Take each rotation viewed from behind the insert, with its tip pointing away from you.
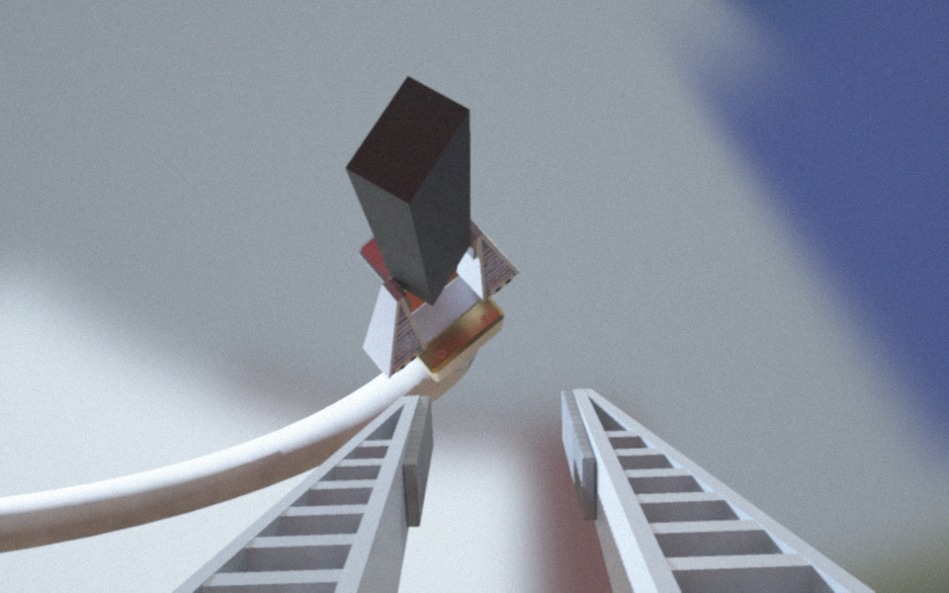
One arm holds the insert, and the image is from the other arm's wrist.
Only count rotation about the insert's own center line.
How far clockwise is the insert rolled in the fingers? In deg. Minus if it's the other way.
+20
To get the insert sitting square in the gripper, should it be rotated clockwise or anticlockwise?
Anticlockwise
